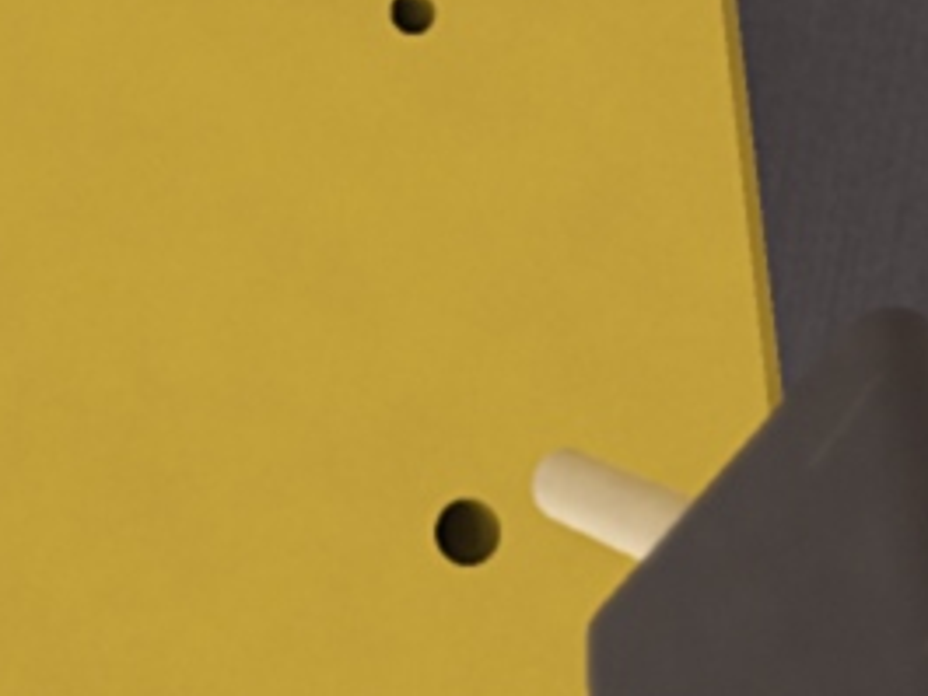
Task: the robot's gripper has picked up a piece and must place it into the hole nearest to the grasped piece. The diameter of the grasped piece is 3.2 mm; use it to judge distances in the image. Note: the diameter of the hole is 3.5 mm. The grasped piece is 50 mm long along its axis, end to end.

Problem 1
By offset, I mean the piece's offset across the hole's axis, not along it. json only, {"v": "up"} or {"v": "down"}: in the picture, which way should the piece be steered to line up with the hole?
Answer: {"v": "down"}
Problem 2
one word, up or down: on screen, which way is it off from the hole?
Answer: up
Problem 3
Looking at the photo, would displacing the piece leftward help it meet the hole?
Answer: No
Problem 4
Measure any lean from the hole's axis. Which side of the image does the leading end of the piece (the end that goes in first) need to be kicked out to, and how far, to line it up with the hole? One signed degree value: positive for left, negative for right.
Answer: -2°
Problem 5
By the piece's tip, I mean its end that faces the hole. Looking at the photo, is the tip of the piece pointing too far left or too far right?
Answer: It's pointing too far left.
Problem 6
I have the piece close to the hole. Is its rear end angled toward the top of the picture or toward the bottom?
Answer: Bottom
